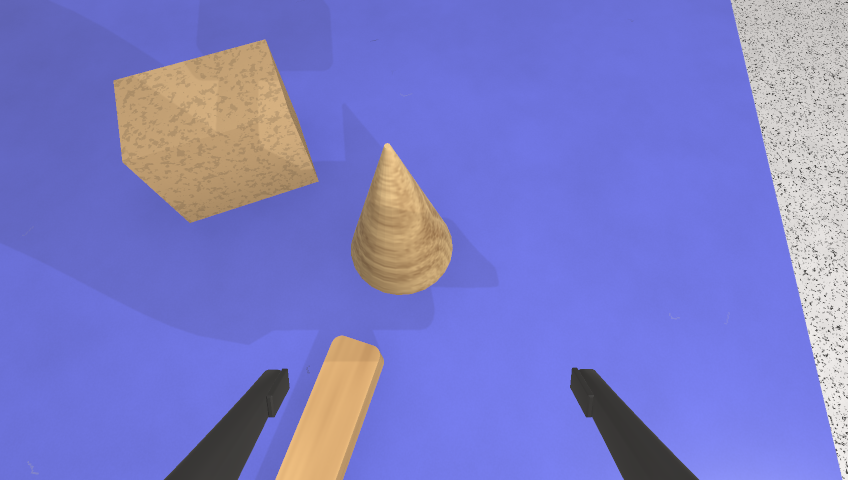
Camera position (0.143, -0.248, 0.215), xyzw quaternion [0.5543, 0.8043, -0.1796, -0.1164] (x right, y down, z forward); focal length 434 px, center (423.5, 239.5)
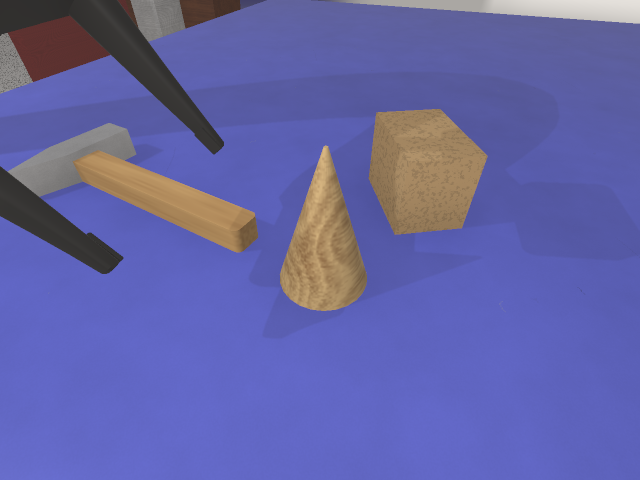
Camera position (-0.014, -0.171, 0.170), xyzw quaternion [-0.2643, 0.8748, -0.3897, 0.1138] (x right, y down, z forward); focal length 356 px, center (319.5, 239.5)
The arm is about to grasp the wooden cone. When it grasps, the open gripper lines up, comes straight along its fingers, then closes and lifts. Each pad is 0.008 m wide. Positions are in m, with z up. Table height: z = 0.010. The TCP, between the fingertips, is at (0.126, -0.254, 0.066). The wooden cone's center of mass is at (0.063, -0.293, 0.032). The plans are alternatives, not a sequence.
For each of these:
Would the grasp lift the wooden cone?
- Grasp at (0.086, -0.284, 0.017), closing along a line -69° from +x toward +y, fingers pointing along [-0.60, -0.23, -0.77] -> No.
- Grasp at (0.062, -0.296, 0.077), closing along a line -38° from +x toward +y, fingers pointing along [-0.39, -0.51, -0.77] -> Yes.
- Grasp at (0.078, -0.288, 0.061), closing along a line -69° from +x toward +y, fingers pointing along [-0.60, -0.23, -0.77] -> No.
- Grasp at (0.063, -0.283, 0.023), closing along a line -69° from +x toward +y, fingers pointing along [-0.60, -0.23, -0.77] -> Yes.
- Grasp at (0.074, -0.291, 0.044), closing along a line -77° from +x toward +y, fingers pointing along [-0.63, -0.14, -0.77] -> No.
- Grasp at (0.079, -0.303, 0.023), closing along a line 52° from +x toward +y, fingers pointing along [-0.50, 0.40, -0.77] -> No.
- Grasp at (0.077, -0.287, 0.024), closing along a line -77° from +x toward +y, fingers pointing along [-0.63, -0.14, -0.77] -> No.
